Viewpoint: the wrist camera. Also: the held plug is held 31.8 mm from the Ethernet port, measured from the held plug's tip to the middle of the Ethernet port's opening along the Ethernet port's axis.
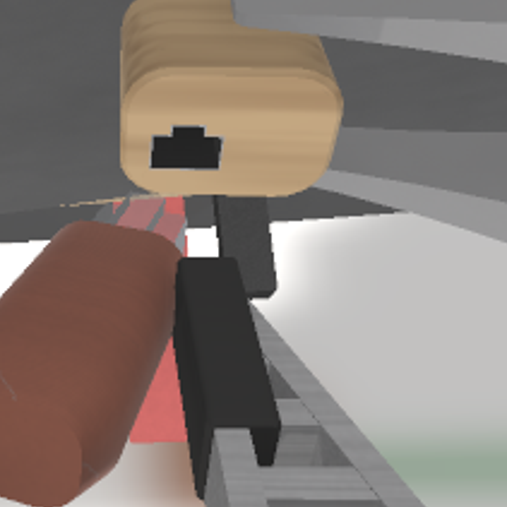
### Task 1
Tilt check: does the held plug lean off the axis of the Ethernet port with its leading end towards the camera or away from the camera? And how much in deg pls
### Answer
21° away
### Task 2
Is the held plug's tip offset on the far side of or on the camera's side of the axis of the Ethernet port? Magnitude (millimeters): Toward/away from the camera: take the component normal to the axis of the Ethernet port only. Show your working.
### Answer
Leading end at (144, 229), Ethernet port at (185, 152)
Gap along the axis ≈ 31.8 mm
Pushed straight in, it lands at (140, 106)
Its miss has a component of 50.1 px towards the camera
Scale that way ≈ 4.67 px/mm
Offset = 50.1 / 4.67 = 10.7 mm
So: 10.7 mm to the camera's side
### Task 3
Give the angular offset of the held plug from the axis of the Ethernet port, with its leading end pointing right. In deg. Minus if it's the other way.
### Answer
13
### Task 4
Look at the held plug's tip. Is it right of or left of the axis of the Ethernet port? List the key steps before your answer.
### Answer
Leading end at (144, 229), Ethernet port at (185, 152)
Gap along the axis ≈ 31.8 mm
Pushed straight in, it lands at (140, 106)
Its miss has a component of 41.8 px left
Scale that way ≈ 5.78 px/mm
Offset = 41.8 / 5.78 = 7.2 mm
So: left
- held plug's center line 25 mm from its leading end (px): (94, 308)
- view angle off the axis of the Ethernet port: 37°
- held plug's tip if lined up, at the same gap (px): (199, 280)
